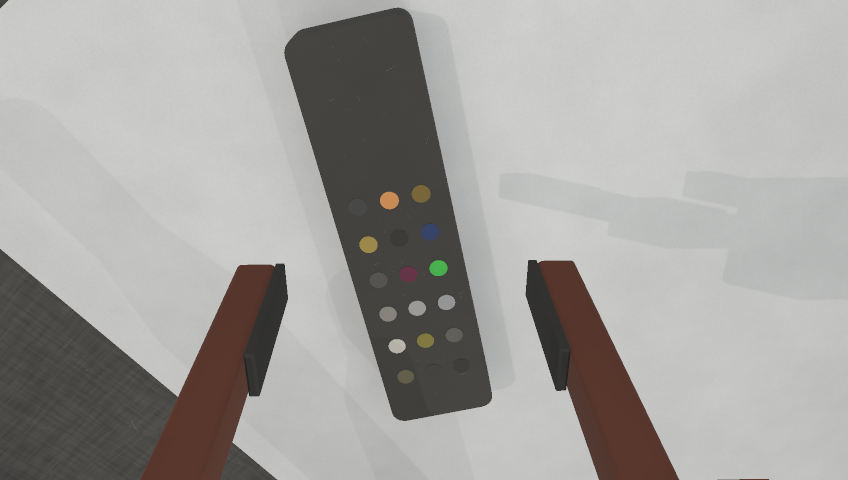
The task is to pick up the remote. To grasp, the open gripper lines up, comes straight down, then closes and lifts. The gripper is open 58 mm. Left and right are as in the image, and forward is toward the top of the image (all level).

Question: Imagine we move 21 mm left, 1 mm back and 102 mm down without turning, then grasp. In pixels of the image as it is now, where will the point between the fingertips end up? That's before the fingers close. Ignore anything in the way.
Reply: (348, 150)

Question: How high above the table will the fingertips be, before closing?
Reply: 5 mm

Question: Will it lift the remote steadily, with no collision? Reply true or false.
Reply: false
